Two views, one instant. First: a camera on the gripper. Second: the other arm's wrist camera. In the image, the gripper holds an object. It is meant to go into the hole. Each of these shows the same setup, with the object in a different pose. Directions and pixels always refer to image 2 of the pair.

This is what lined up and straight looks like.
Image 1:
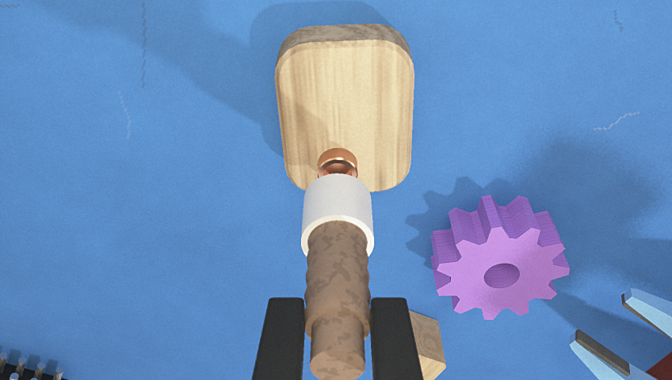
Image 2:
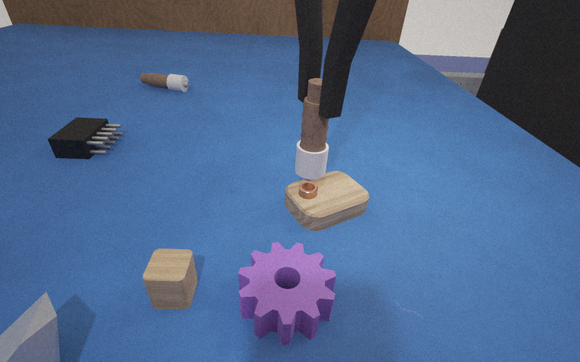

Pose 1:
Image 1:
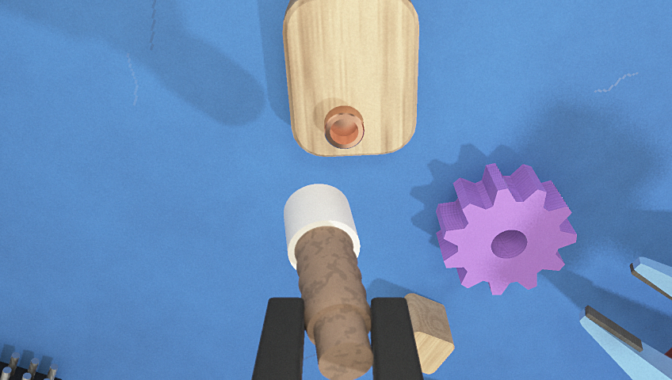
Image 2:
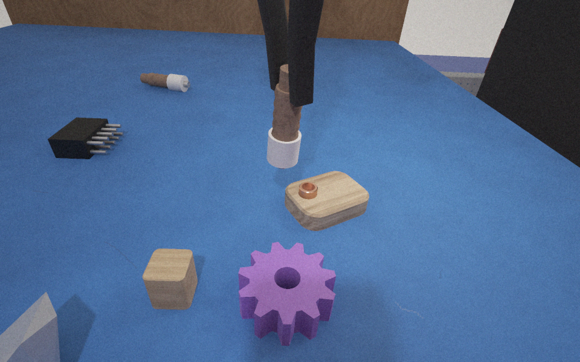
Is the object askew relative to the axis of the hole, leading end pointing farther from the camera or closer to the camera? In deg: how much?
Farther, 6 degrees

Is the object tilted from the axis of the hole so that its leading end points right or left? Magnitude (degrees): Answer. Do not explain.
Left, 3 degrees

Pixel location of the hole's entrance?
[308, 186]

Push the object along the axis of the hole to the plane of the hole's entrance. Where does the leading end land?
[280, 184]
